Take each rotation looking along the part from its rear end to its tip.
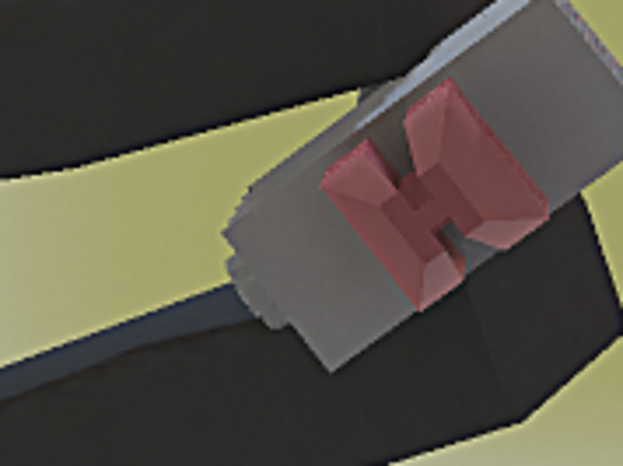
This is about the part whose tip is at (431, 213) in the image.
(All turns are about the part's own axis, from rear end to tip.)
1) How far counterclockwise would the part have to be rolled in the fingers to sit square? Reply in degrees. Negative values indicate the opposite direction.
19.5

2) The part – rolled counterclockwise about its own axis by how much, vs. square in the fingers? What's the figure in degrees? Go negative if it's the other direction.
-19.5
